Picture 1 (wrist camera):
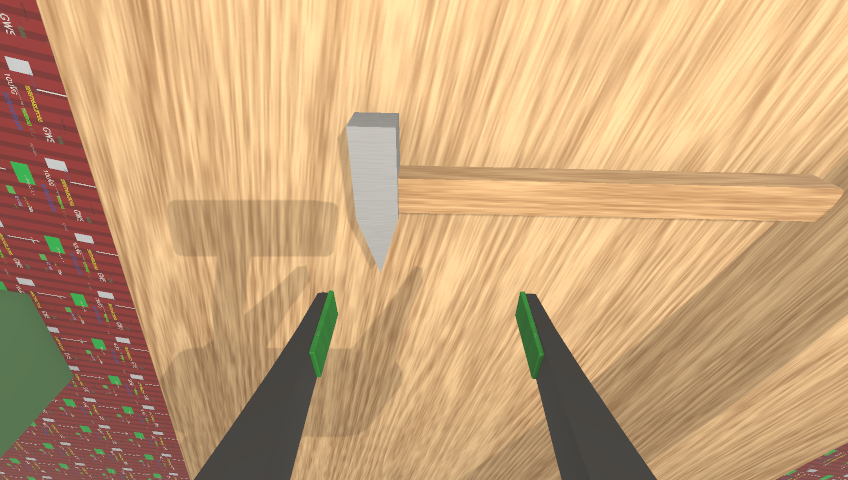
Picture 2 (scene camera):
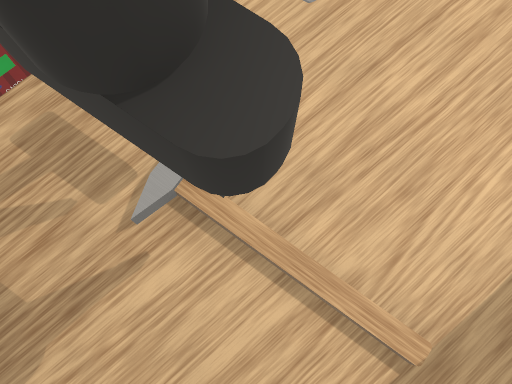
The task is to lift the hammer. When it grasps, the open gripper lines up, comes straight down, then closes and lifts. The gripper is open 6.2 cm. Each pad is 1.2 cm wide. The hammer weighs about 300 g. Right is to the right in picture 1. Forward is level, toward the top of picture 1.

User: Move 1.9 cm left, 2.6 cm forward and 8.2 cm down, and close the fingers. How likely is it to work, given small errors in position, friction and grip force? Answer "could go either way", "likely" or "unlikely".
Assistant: likely

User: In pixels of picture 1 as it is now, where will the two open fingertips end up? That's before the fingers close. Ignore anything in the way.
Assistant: (324, 142) and (451, 143)

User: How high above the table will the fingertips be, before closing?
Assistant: 1.2 cm
